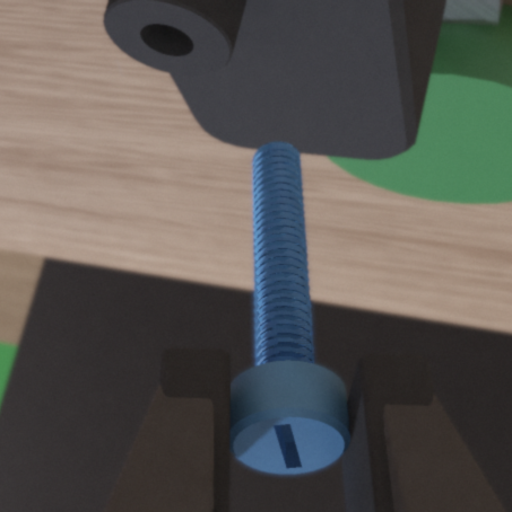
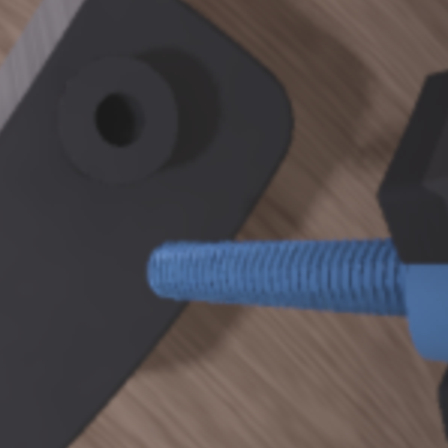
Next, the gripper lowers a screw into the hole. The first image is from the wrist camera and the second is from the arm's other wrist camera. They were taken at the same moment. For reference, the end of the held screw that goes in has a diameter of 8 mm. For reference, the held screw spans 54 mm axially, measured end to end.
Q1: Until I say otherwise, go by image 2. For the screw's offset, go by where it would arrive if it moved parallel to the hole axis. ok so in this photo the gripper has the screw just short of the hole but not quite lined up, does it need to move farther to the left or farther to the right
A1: farther to the left

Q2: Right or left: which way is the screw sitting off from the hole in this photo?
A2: right

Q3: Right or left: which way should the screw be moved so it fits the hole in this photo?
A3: left

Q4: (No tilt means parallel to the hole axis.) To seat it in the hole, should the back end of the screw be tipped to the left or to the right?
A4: left

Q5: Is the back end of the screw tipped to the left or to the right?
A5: right

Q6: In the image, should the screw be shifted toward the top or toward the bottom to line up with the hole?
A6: Toward the top

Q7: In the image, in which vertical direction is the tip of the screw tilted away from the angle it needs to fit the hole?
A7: Down

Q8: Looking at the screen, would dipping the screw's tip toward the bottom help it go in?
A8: No

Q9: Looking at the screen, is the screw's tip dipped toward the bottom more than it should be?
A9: Yes
